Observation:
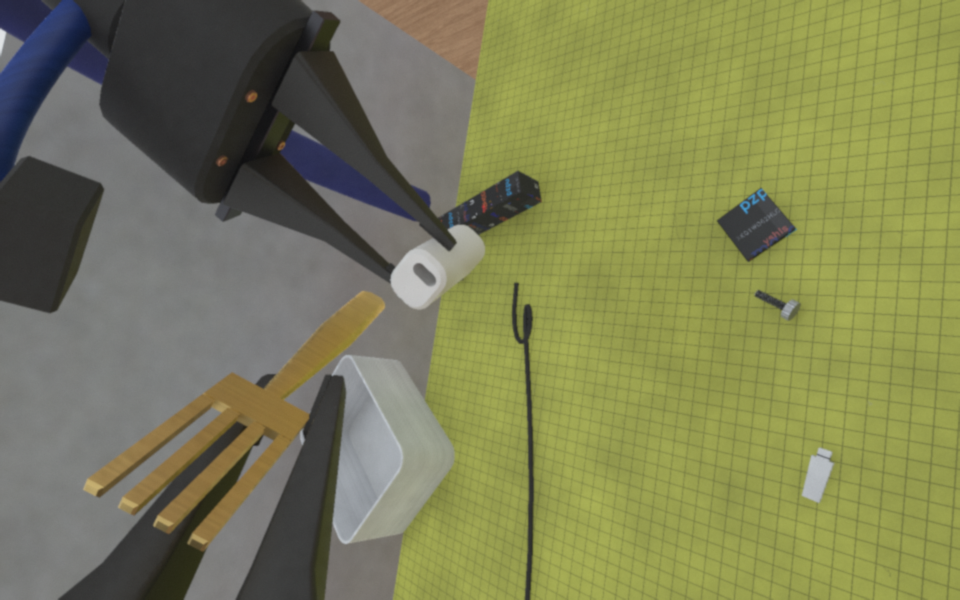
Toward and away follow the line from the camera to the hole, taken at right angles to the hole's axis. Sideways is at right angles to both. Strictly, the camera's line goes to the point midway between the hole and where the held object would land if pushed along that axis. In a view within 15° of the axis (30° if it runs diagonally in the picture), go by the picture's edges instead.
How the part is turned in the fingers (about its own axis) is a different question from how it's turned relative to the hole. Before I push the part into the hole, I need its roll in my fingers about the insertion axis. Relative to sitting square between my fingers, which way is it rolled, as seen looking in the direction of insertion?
Clockwise

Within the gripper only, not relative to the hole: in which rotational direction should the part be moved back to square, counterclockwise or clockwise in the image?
Counterclockwise

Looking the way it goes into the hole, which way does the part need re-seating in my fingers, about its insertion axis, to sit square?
Counterclockwise

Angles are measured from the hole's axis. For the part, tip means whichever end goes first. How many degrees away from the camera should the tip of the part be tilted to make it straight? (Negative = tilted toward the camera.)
-18°

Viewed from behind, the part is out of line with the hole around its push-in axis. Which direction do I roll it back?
Clockwise

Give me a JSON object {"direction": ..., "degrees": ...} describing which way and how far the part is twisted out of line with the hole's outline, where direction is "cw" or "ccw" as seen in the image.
{"direction": "ccw", "degrees": 12}

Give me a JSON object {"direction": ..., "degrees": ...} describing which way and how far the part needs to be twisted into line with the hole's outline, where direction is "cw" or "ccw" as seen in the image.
{"direction": "cw", "degrees": 12}

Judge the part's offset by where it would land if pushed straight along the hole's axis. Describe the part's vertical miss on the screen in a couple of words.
Too far up

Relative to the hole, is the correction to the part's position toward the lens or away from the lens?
Away from the lens

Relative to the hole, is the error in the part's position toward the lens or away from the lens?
Toward the lens

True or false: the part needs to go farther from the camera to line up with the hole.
True
